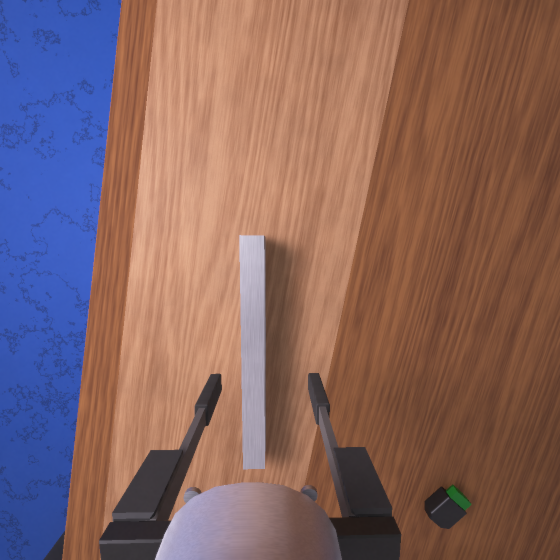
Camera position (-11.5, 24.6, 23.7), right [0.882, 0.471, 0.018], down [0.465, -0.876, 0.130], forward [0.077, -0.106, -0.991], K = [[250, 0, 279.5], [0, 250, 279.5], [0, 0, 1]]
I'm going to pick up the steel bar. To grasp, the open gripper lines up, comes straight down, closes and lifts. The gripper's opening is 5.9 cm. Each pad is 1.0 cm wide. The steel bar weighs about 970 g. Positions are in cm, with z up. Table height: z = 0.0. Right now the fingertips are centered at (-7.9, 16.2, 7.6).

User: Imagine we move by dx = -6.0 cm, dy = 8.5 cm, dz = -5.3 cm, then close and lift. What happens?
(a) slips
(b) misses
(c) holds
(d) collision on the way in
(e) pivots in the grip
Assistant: e

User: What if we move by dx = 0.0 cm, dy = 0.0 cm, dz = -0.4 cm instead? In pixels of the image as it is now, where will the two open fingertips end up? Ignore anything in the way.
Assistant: (222, 379) and (307, 378)

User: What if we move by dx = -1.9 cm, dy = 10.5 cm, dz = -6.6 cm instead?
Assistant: (271, 235) and (337, 235)

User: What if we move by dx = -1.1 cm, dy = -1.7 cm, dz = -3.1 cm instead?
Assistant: (208, 372) and (281, 372)

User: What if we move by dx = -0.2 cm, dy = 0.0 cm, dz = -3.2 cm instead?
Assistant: (227, 359) and (300, 359)

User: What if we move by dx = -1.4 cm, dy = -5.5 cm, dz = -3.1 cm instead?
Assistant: (185, 410) and (256, 409)

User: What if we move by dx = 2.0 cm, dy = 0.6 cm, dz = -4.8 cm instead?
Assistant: (257, 357) and (324, 356)

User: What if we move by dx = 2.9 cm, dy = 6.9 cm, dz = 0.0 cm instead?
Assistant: (306, 314) and (395, 314)

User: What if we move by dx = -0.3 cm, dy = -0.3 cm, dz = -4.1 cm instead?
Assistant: (227, 357) and (297, 357)
